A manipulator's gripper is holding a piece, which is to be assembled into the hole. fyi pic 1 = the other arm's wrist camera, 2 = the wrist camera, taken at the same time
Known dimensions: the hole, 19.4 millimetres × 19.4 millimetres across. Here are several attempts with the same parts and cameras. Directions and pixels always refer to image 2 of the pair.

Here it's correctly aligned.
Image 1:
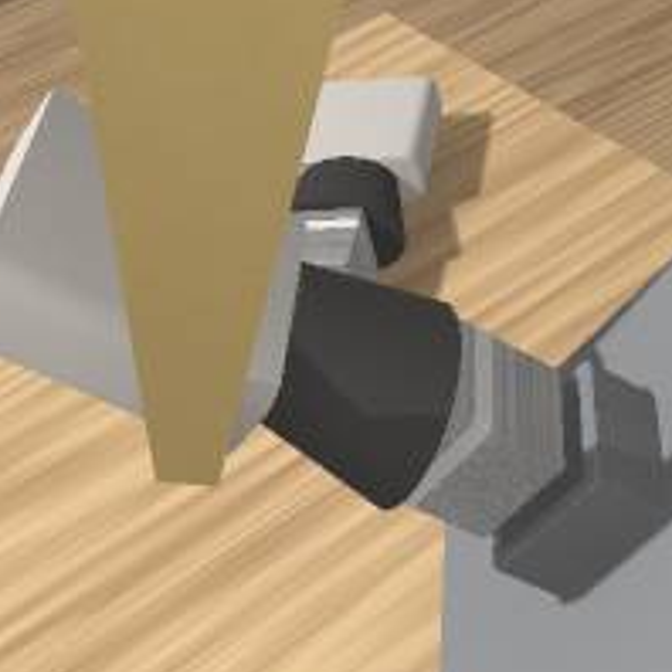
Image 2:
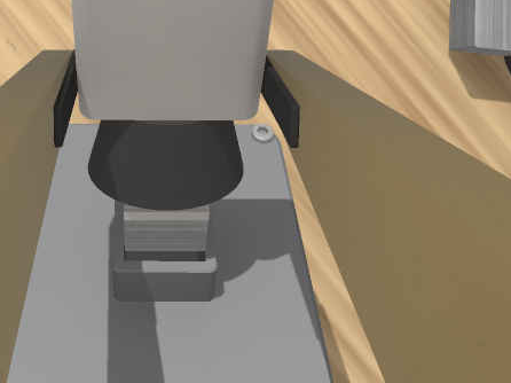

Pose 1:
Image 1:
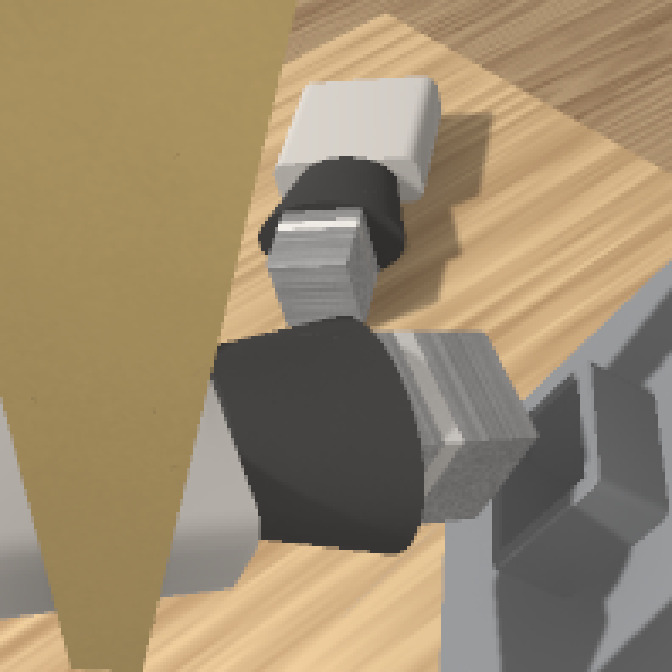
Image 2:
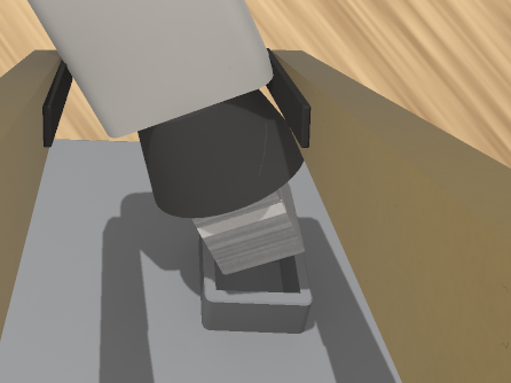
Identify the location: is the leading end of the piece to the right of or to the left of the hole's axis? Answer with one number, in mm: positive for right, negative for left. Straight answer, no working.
0

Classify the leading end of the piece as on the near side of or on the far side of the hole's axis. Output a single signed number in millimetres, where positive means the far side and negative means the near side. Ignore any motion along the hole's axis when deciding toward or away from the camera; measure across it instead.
-2

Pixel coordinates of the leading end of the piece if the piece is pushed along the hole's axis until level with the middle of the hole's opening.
(254, 259)

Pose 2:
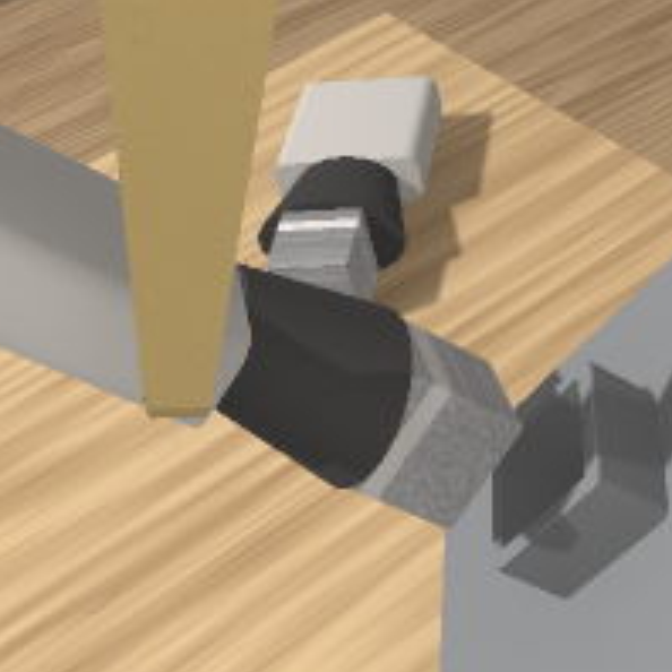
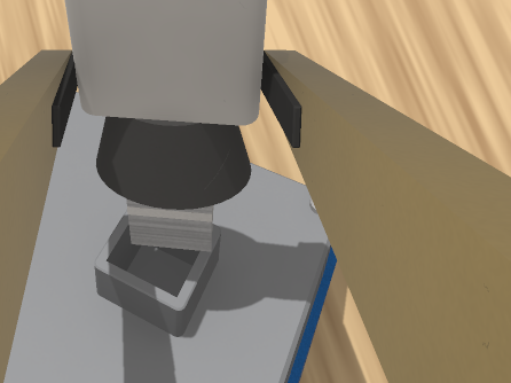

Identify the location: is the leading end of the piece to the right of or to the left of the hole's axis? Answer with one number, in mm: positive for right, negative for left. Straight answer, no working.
4

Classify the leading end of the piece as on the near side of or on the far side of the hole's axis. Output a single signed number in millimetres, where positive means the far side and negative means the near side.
3

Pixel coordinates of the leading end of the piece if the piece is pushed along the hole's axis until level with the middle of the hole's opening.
(174, 235)

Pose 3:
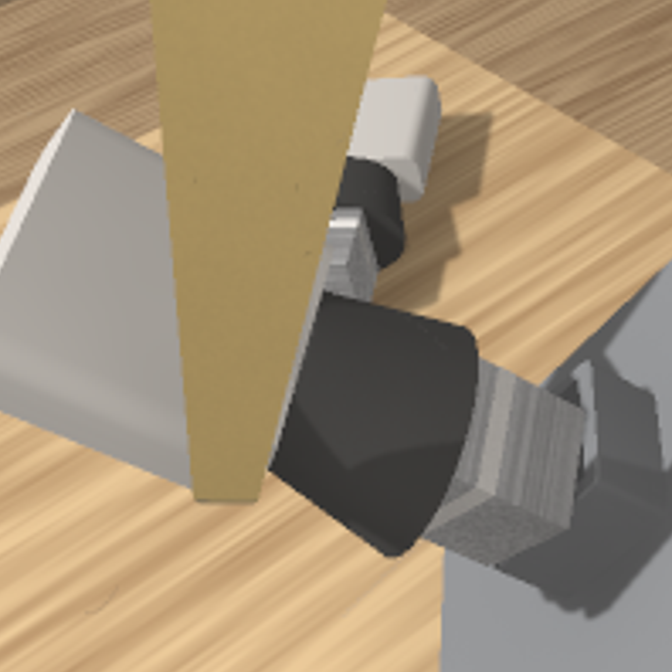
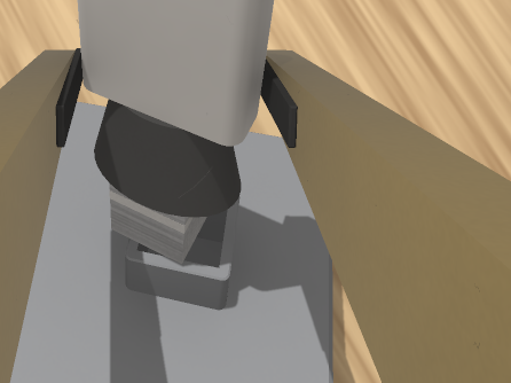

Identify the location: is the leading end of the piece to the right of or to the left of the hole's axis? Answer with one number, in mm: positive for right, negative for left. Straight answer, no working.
-5

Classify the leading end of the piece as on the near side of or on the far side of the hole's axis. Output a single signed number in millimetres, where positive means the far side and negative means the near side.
1

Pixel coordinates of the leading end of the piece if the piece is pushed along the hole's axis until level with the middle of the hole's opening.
(163, 218)
